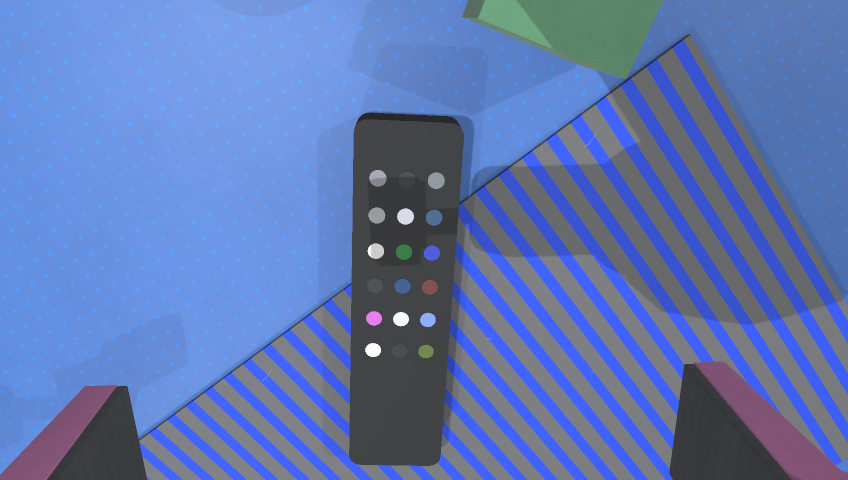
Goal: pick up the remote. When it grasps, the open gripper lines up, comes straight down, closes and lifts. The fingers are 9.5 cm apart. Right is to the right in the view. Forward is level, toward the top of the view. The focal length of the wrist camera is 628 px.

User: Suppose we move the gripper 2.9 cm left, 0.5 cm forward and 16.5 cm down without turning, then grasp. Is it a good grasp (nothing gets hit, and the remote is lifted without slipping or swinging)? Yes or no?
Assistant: No

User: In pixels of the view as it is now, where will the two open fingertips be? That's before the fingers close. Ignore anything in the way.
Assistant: [219, 181] and [446, 174]
